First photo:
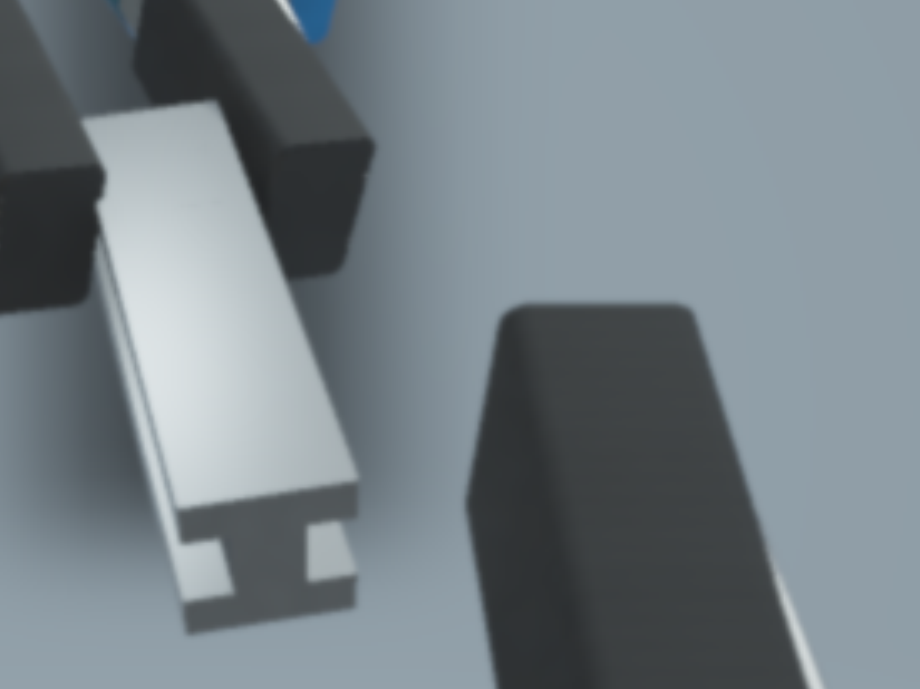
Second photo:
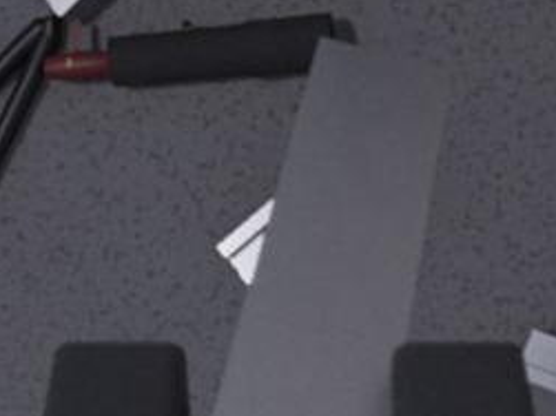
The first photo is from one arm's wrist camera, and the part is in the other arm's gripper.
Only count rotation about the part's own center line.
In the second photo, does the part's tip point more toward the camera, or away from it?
Away

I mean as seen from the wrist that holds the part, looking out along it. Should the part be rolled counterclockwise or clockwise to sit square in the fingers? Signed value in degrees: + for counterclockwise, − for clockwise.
+9

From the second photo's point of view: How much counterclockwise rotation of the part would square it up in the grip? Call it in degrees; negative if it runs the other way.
+9
